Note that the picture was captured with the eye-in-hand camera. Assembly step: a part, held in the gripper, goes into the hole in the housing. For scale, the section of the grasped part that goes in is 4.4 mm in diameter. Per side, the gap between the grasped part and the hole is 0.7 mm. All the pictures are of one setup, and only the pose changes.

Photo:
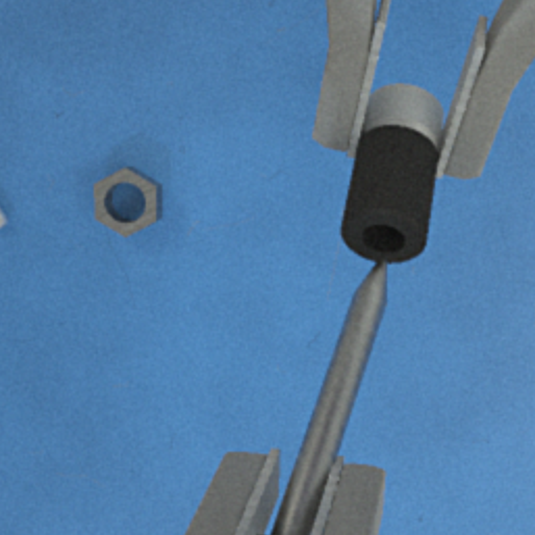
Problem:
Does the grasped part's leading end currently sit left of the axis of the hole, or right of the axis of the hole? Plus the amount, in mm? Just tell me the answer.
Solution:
right, 1 mm

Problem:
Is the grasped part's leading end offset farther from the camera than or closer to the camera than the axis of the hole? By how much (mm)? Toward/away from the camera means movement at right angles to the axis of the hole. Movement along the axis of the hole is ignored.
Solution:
farther, 1 mm
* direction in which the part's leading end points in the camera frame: [0.25, -0.85, 0.47]

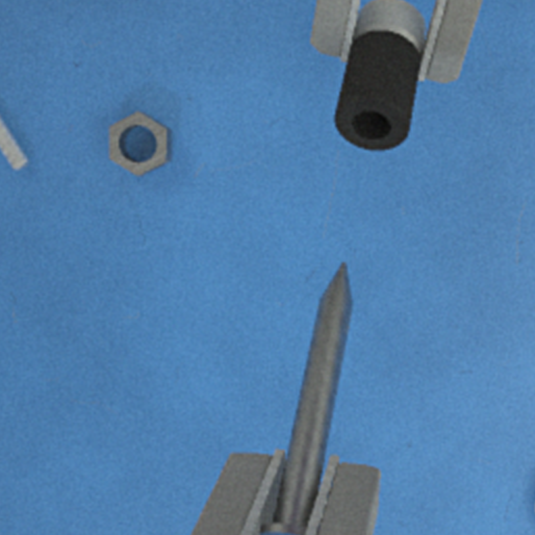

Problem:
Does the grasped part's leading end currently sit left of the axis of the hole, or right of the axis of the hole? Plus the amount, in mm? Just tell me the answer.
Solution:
0 mm

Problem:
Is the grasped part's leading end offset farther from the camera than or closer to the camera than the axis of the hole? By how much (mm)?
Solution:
0 mm
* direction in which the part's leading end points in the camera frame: [0.09, -0.79, 0.60]

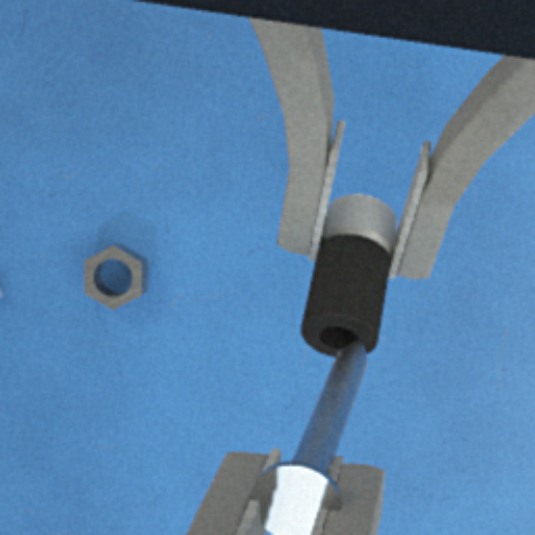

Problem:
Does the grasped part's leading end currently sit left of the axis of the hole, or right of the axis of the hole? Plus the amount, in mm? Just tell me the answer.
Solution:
right, 3 mm

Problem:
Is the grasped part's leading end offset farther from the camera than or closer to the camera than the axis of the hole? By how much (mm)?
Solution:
closer, 1 mm
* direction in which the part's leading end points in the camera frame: [0.09, -0.40, 0.91]

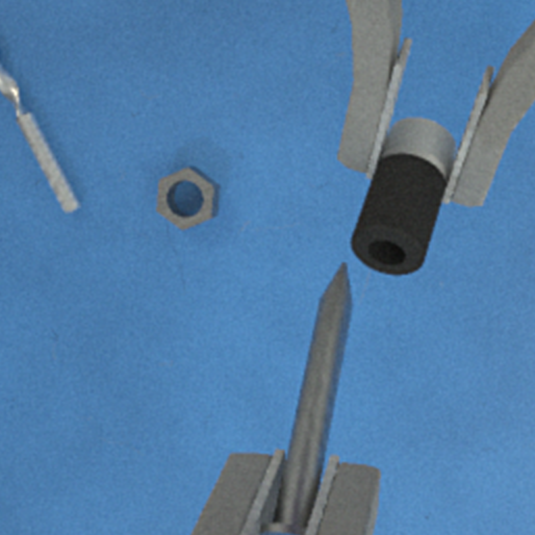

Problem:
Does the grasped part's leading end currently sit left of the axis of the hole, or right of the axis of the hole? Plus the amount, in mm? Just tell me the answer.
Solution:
left, 5 mm

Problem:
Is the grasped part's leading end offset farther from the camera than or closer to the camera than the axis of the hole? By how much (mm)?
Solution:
closer, 9 mm
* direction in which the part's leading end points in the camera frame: [0.09, -0.79, 0.60]

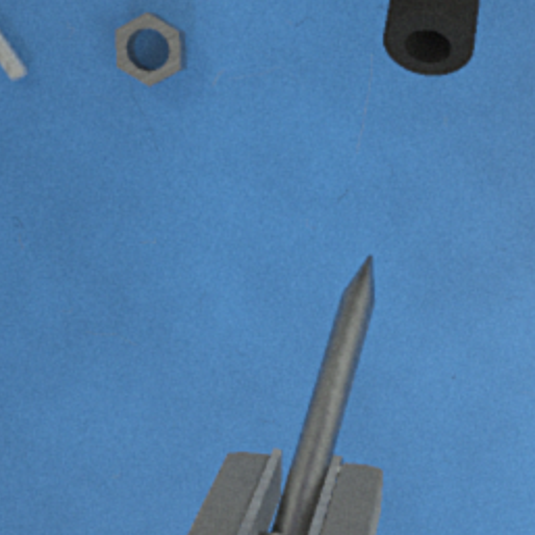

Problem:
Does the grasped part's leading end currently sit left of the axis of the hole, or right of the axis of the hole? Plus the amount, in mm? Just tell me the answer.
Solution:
left, 3 mm

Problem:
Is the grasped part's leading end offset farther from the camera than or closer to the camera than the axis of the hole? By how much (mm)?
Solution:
farther, 20 mm
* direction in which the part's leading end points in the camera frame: [0.19, -0.84, 0.51]

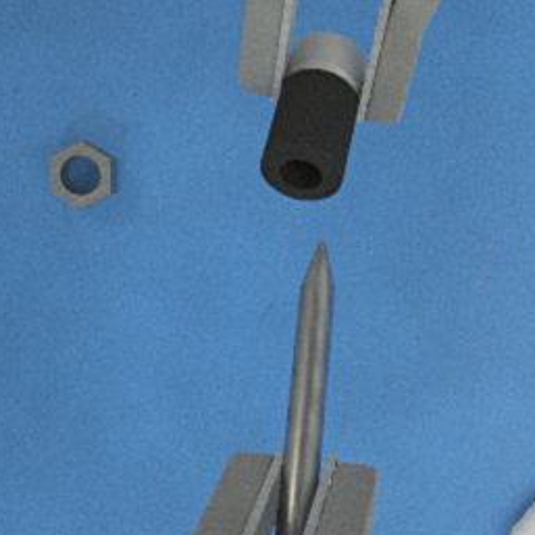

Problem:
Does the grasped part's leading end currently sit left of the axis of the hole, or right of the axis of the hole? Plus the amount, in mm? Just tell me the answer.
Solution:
right, 5 mm

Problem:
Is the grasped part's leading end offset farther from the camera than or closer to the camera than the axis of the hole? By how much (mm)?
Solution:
closer, 1 mm
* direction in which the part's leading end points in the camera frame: [0.03, -0.91, 0.42]

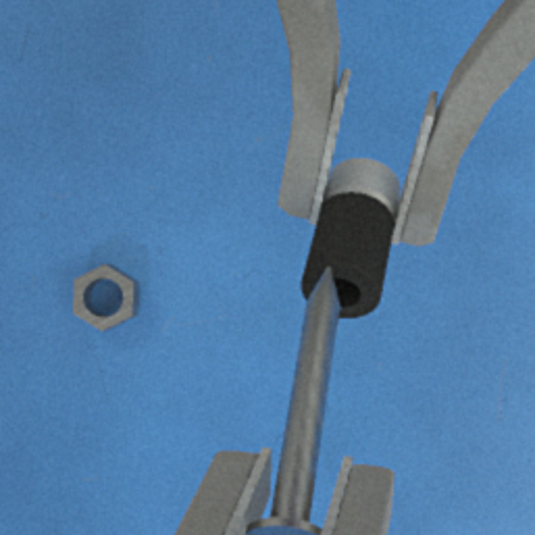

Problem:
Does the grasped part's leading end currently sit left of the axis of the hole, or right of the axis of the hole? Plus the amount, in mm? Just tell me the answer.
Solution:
left, 2 mm

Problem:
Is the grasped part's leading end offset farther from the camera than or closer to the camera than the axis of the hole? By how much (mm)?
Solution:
closer, 5 mm
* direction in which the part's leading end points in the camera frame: [0.04, -0.77, 0.64]
